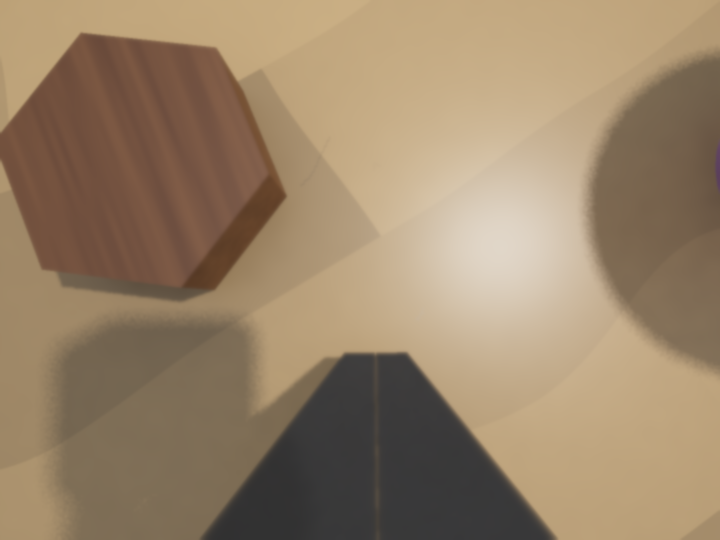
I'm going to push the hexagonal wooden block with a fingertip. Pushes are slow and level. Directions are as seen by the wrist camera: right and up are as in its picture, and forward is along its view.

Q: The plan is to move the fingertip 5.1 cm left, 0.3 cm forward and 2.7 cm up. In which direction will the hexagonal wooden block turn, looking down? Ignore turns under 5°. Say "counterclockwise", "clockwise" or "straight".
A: clockwise
